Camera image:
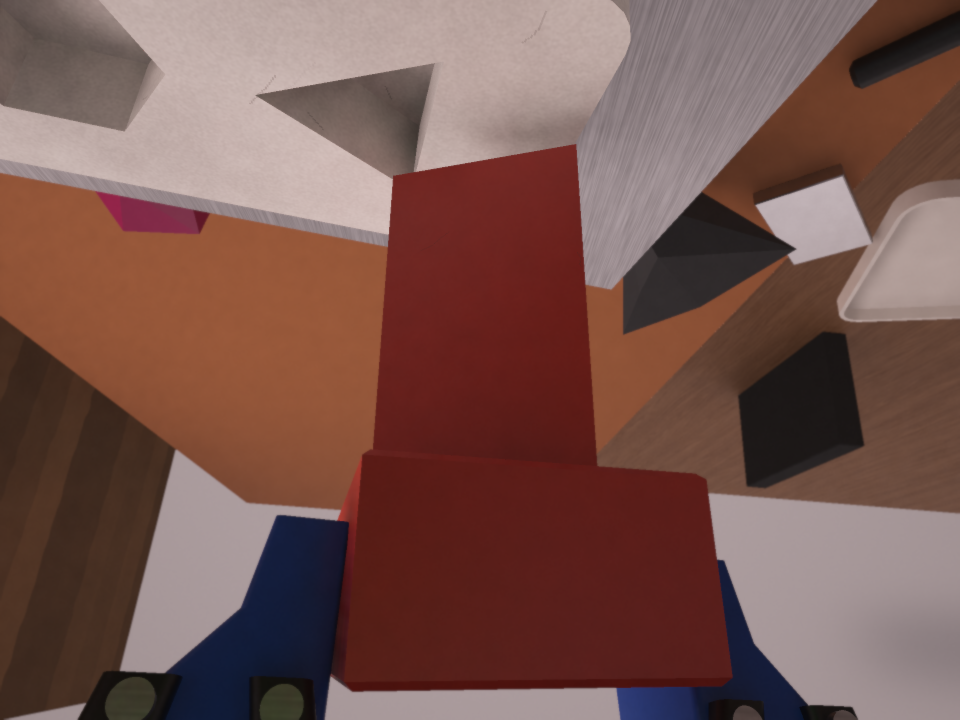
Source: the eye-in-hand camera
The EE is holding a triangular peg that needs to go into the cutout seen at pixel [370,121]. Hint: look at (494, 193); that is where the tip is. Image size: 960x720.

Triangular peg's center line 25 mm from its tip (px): (495, 306)
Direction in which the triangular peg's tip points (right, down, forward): [0.00, -0.92, 0.40]
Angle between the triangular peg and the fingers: 13°
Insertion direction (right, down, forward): [0.06, -0.92, 0.39]
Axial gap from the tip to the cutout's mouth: 11 mm
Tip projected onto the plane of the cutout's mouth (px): (497, 150)

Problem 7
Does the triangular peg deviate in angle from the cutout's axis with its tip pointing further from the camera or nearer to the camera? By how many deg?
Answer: 1° further

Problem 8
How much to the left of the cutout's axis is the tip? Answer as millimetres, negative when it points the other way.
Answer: -26

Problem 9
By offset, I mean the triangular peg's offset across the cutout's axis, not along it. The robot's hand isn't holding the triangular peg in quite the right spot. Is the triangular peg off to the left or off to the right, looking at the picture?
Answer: It's off to the right.

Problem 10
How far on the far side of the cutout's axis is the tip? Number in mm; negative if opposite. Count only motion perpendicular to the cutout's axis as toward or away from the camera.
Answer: 3

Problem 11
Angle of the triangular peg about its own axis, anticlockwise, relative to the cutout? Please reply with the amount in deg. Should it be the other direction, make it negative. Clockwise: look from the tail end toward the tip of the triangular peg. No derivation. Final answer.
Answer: -1

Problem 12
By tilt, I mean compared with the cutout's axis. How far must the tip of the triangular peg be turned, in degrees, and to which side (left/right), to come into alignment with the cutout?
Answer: 3 degrees, right

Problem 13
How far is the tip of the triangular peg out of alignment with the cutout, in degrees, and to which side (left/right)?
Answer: 3 degrees, left
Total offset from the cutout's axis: 26 mm
